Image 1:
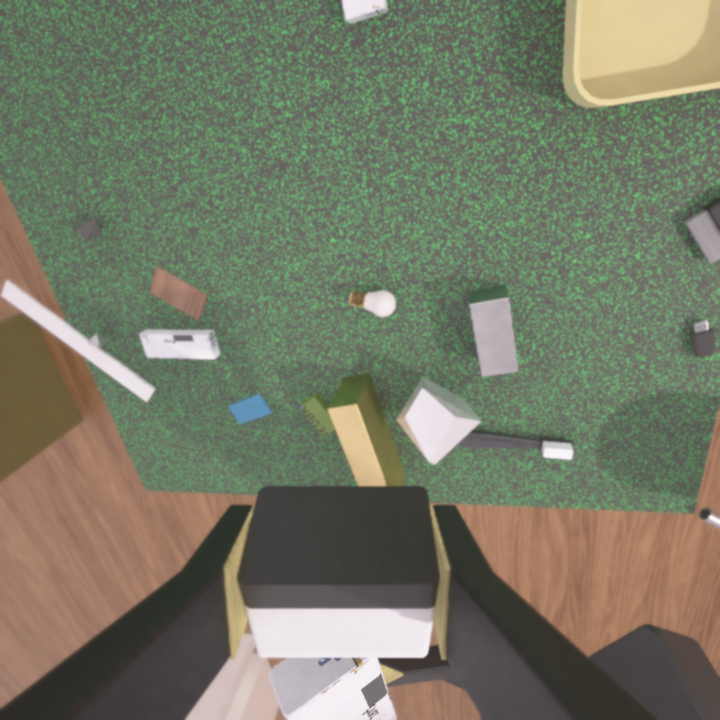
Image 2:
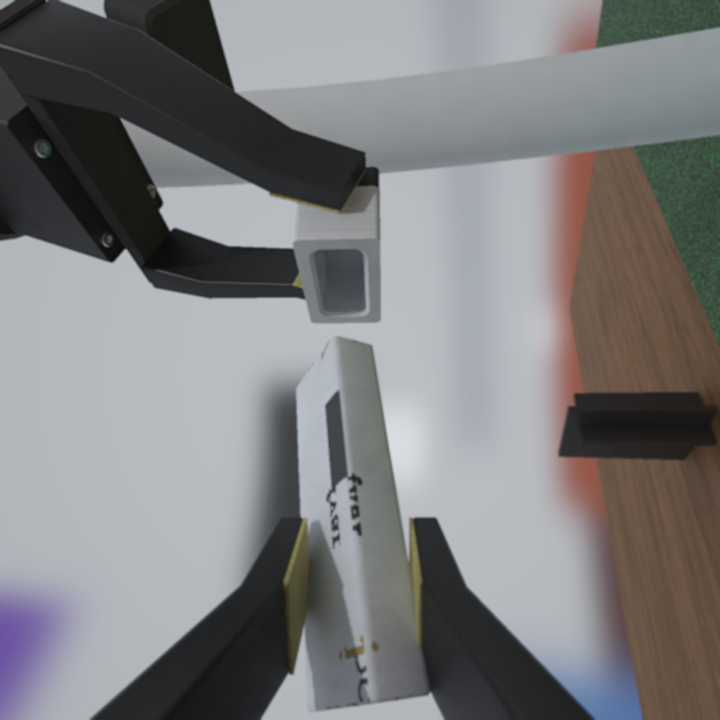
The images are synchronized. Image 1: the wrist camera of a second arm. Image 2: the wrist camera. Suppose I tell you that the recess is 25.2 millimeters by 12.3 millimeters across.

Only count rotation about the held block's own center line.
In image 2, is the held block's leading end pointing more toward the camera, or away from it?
Away

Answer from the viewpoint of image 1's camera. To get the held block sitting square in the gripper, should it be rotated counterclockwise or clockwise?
Clockwise
